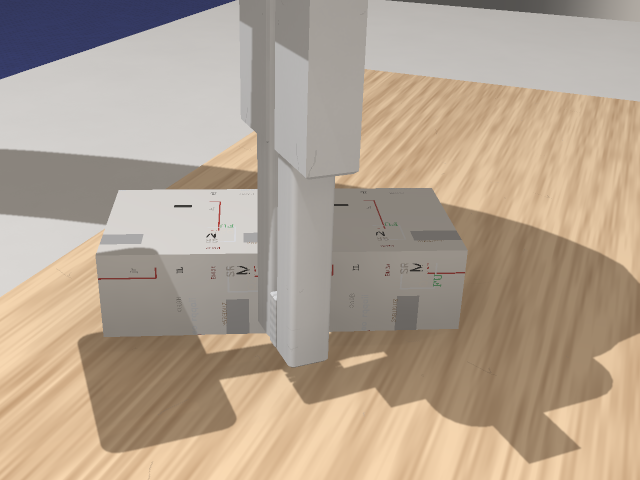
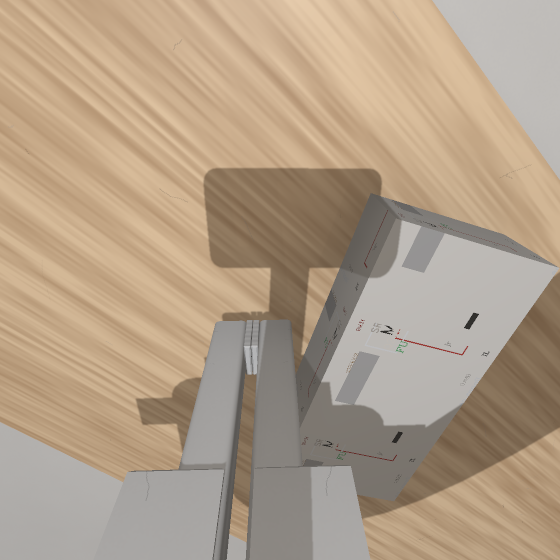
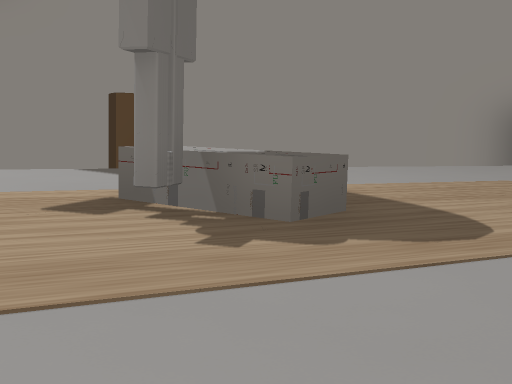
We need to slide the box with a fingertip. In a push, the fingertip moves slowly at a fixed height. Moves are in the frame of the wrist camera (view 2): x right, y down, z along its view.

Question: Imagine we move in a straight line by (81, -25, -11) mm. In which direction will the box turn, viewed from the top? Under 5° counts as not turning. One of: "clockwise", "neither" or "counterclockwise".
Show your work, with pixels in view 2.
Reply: The push goes from (253, 332) to (470, 268).
In view 2, it goes mostly right.
The center of mass is at (383, 364).
The push's line passes above the center of mass.
Pushing right, above the center of mass, turns it clockwise.
Answer: clockwise

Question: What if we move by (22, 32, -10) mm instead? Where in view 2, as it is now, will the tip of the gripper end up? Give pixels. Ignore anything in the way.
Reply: (310, 422)
